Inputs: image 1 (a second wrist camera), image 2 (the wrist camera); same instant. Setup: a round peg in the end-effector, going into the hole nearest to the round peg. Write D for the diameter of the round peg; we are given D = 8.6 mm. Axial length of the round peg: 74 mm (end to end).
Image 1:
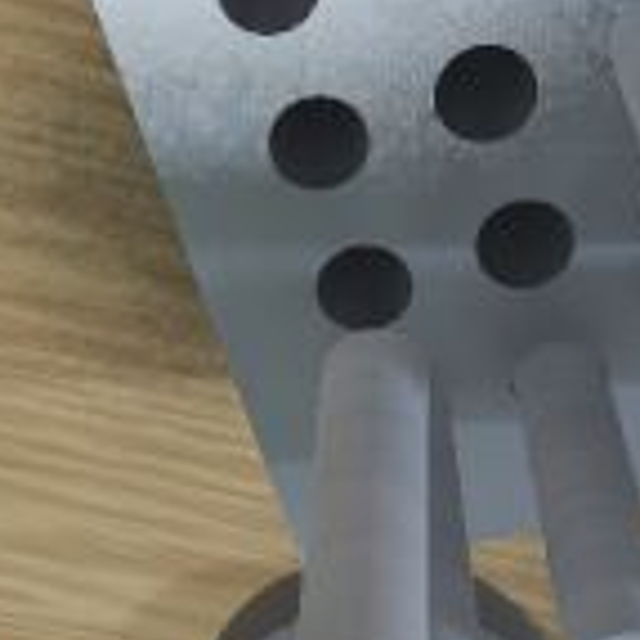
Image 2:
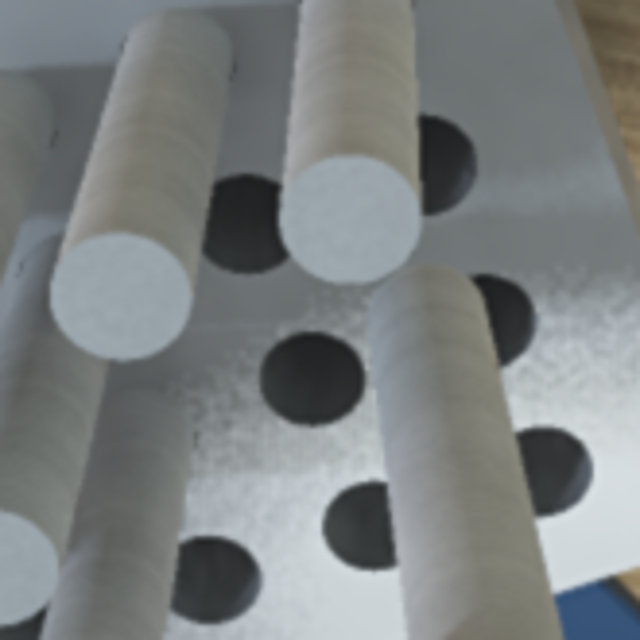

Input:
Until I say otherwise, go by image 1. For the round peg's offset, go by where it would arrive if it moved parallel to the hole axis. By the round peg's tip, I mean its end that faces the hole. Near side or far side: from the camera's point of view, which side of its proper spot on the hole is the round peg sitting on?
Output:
Near side

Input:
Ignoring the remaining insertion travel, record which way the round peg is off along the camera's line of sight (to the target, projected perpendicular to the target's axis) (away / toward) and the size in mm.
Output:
Toward, 3.2 mm

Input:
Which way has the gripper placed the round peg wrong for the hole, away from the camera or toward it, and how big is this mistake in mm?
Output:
Toward the camera, 3.2 mm.

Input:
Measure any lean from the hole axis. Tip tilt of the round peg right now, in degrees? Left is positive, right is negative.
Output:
-4°

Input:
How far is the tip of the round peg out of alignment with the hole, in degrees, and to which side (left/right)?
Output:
4 degrees, right
